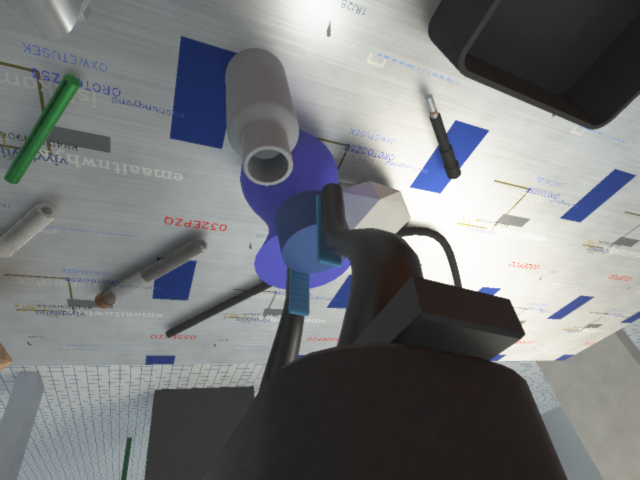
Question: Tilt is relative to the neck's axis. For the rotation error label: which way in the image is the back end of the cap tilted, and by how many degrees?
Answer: Right, 3°
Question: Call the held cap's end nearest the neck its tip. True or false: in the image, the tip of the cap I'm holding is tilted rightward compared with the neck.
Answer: False
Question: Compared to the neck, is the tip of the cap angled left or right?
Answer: Left.
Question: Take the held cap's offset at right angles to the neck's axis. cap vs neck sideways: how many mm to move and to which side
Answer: 10.6 mm, left
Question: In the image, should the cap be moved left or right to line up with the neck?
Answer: Left
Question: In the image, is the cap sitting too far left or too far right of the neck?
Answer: Right
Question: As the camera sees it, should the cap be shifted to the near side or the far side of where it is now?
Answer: the near side
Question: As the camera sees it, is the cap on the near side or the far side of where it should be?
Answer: the far side
